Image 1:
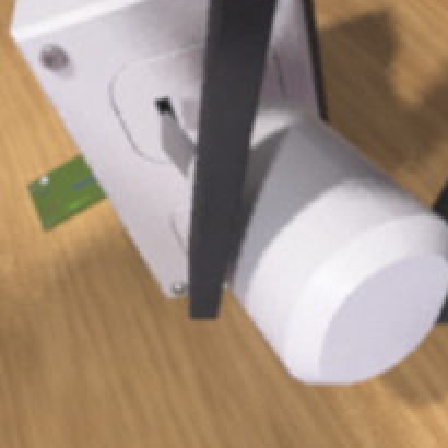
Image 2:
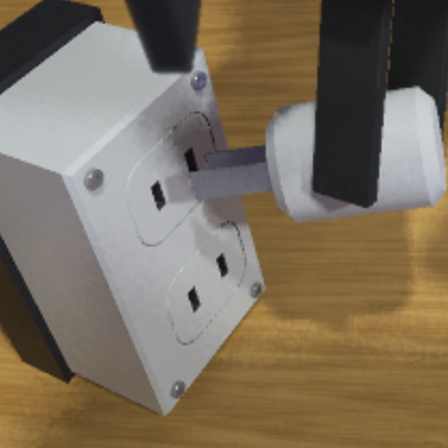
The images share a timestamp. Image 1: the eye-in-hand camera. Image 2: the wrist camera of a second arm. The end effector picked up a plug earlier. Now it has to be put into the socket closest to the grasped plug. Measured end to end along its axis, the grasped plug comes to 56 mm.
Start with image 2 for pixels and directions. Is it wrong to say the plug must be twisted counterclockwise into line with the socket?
No
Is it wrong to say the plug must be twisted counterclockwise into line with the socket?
No
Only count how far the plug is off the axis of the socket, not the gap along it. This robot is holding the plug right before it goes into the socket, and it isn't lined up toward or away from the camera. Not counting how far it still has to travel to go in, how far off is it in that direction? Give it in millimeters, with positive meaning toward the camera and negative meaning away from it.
+2.4 mm
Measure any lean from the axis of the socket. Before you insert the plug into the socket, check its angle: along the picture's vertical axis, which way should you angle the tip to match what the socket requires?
Up
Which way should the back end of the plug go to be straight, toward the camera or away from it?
Toward the camera, by 12°.
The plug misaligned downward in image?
No
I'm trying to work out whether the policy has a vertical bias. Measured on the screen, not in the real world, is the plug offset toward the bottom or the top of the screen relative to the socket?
Top
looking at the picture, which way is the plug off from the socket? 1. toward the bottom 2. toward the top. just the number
2
